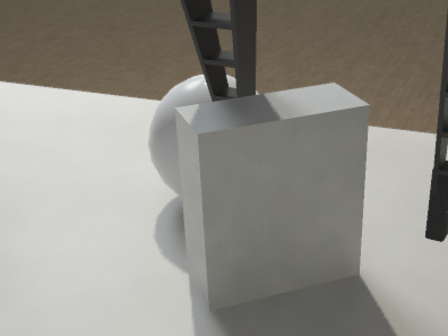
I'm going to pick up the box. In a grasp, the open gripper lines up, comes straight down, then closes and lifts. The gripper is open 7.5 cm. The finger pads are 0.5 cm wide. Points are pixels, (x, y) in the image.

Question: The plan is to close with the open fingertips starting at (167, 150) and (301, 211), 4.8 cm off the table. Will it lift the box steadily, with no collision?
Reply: Yes.
